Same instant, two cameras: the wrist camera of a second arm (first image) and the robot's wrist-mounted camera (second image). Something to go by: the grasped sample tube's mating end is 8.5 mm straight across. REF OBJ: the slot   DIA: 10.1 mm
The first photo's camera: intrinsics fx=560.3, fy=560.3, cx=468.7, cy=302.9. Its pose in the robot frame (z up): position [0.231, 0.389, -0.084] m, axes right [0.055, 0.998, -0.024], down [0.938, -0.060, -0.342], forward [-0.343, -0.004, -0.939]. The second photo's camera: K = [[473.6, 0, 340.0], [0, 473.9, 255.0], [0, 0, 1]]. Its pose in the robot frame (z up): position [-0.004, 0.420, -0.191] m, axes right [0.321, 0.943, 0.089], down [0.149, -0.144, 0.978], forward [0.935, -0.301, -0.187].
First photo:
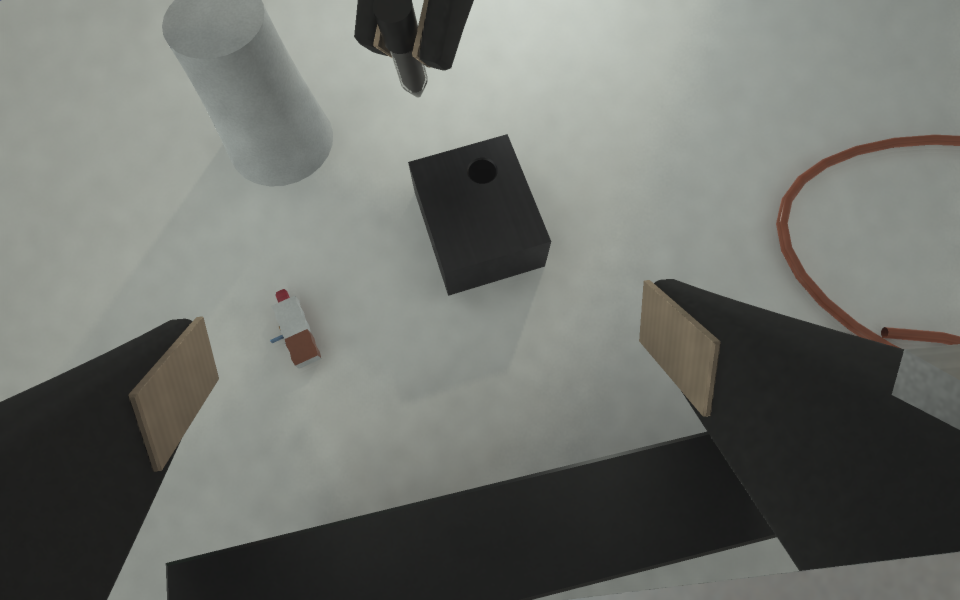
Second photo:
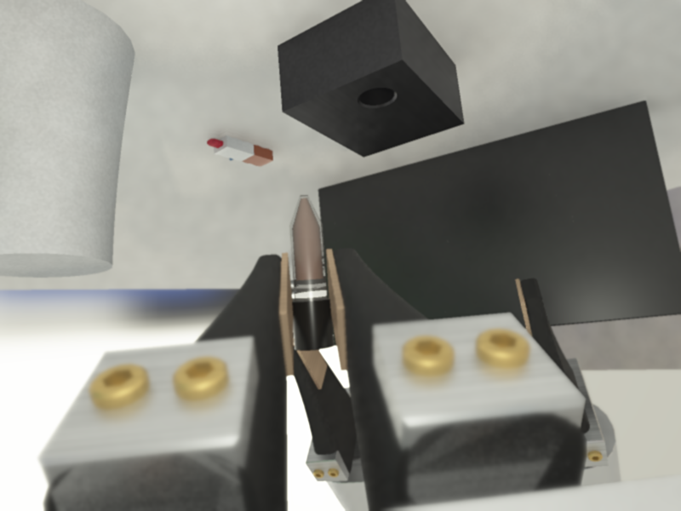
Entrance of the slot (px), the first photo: (482, 170)
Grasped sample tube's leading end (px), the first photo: (418, 94)
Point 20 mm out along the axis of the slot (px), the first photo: (482, 136)
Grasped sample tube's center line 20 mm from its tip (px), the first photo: (406, 54)
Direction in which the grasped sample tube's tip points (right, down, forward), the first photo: [0.08, 0.21, 0.97]
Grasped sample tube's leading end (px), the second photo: (303, 195)
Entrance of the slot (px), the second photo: (377, 98)
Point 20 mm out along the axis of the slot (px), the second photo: (384, 165)
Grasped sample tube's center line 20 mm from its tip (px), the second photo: (309, 272)
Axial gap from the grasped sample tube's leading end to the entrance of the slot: 28.1 mm
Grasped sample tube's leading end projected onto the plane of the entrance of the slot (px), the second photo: (296, 96)
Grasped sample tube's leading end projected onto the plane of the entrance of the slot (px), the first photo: (426, 147)
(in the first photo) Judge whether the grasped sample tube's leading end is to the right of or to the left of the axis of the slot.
Left
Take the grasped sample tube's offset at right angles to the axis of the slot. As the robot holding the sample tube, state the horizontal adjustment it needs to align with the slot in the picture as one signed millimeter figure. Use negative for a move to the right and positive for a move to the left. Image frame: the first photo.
-19.6 mm
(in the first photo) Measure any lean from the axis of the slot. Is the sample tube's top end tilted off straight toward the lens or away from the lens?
Toward the lens, 7.4 degrees.
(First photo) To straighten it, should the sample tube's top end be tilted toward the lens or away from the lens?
Away from the lens, 7.4 degrees.
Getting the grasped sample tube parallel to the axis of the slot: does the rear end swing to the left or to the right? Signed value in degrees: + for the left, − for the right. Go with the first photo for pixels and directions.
-3.7
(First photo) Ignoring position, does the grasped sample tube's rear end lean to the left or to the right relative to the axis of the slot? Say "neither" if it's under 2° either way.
Left
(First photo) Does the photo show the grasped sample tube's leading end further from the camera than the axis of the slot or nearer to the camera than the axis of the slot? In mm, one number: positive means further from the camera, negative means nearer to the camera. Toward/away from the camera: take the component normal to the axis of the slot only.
11.9
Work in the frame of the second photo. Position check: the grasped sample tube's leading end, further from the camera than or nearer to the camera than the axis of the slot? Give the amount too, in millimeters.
Nearer, 5.4 mm
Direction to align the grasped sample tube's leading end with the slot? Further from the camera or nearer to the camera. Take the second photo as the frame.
Further
